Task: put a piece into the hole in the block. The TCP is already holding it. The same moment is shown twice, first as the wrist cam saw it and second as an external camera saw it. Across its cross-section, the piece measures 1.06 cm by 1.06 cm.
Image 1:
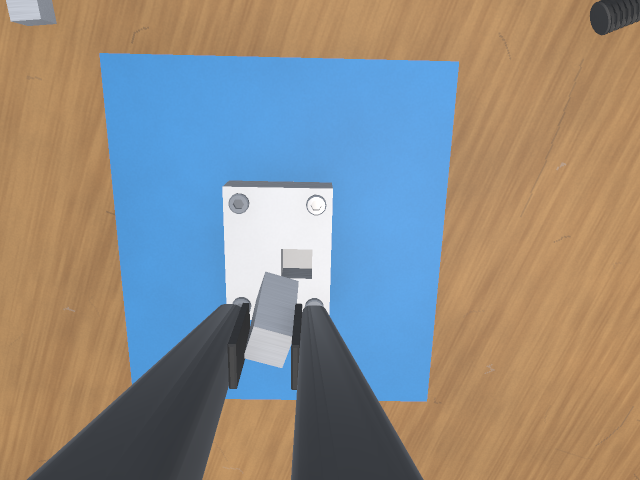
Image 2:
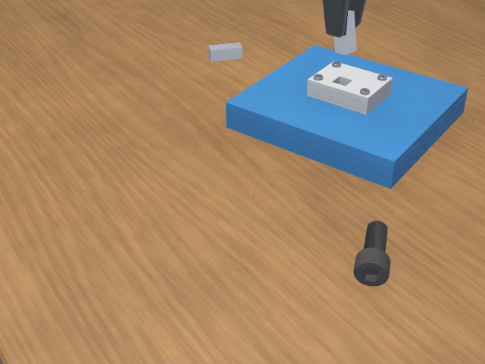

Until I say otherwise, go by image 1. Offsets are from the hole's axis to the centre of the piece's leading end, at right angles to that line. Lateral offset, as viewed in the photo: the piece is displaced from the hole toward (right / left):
Left
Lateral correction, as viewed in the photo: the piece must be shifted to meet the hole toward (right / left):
Right
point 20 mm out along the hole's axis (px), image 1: (294, 284)
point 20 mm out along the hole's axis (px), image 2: (344, 55)
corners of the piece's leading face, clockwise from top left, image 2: (335, 52), (346, 47), (356, 50), (345, 55)
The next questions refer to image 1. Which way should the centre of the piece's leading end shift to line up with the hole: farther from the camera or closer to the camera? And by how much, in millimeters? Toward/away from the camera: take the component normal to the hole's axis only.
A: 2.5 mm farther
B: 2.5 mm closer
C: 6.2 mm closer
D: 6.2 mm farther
B
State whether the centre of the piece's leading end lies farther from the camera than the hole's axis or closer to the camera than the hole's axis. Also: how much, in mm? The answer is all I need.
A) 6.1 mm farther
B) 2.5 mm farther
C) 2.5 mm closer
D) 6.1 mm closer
B
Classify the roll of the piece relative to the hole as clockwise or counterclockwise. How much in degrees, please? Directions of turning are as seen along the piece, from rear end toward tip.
clockwise, 17°
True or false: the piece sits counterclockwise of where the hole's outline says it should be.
False.
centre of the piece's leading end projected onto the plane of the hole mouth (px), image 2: (343, 77)
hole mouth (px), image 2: (342, 81)
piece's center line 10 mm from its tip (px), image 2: (344, 37)
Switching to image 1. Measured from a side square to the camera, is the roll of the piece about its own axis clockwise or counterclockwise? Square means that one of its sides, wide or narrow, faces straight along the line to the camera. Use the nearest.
clockwise
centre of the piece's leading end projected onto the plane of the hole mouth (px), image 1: (281, 268)
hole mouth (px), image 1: (296, 264)
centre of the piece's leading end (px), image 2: (346, 51)
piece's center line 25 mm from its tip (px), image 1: (269, 340)
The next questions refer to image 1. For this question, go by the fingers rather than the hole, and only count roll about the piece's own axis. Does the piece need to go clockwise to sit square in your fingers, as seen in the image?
No
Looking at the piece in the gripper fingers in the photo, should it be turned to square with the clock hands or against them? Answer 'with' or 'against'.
against
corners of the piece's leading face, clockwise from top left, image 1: (265, 271), (298, 281), (288, 308), (256, 299)
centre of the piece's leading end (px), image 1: (277, 290)
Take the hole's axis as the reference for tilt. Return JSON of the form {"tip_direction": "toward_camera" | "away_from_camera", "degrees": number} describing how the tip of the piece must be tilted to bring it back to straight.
{"tip_direction": "away_from_camera", "degrees": 10}
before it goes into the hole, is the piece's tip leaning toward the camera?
yes
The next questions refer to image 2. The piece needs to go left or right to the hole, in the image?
Left
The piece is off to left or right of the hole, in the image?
Right
